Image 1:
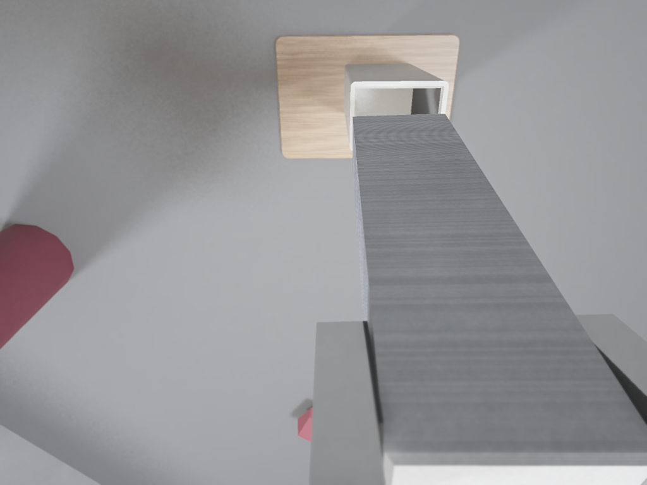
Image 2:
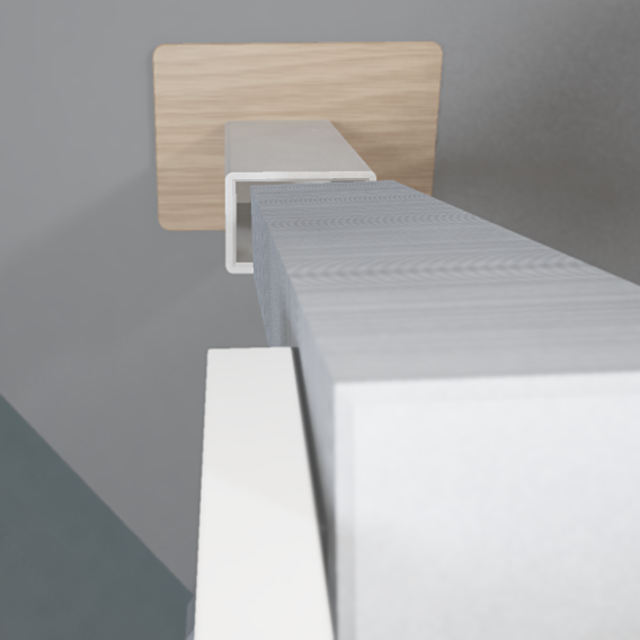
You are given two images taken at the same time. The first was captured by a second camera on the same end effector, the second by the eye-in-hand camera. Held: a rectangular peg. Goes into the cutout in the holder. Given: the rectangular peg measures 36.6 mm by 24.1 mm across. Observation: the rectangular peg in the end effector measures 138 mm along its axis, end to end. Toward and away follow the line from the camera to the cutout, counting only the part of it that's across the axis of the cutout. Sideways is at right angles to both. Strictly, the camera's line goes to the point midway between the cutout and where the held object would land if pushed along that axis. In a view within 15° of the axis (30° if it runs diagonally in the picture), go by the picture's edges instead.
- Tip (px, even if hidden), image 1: [396, 142]
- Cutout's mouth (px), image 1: [397, 117]
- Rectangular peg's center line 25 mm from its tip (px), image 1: [404, 168]
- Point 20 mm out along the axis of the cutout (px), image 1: [404, 126]
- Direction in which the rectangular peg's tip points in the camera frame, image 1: [0.02, -0.59, 0.80]
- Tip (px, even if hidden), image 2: [321, 228]
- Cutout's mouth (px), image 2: [299, 223]
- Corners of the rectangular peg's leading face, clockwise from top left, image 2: [255, 189], [387, 184], [387, 266], [257, 271]
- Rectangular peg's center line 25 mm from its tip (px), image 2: [337, 246]
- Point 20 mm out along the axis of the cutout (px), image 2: [307, 245]
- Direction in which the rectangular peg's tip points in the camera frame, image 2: [-0.01, -0.15, 0.99]
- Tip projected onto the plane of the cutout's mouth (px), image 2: [311, 204]
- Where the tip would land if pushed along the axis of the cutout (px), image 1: [389, 130]

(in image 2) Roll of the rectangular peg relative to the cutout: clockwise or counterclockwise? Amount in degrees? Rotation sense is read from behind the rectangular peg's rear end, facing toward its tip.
2° counterclockwise

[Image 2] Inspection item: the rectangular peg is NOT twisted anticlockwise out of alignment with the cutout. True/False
False

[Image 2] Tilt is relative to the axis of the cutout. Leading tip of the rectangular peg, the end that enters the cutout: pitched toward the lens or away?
Away

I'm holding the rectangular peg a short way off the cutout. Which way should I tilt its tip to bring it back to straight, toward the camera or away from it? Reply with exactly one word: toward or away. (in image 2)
toward

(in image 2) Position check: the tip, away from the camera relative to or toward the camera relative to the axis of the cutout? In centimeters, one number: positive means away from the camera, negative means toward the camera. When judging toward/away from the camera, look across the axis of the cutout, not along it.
-0.4

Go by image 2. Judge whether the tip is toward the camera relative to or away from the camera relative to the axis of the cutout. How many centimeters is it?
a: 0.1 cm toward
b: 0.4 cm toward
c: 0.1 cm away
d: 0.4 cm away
b

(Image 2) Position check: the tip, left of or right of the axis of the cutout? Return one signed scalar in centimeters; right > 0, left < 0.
0.5

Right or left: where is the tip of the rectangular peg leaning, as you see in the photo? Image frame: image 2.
left

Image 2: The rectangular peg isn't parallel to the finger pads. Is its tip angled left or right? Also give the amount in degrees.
1° left

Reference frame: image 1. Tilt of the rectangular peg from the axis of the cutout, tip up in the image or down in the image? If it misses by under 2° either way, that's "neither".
Up
